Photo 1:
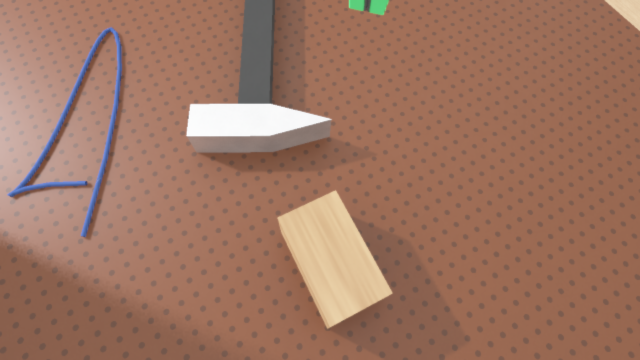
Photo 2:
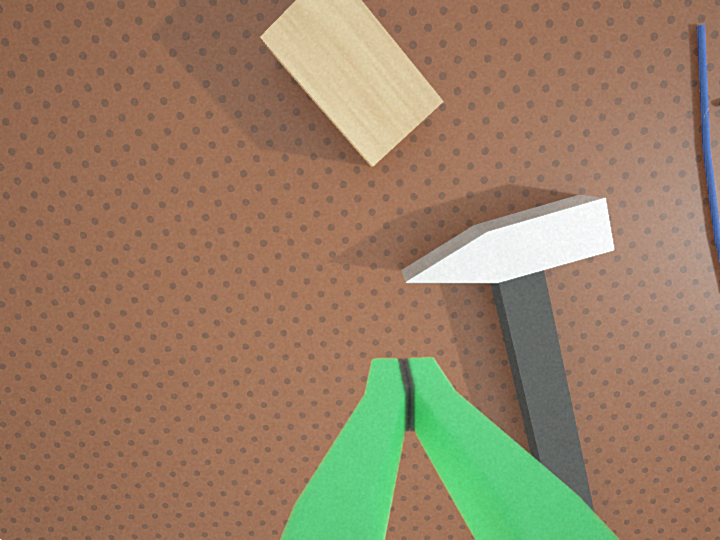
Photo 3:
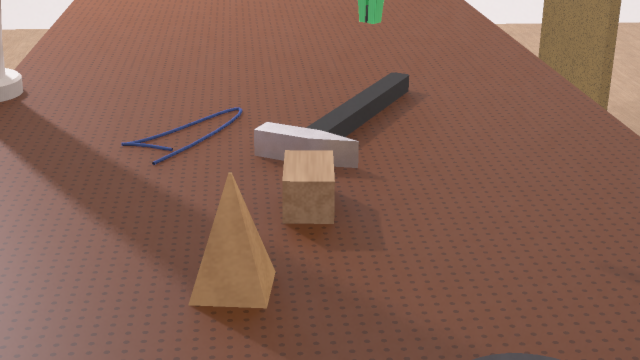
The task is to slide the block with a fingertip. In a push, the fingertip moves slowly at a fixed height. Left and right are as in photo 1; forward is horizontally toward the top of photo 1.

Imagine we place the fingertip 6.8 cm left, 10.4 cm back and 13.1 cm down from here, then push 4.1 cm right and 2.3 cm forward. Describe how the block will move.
It slides, and turns clockwise by about 30° (seen from above).
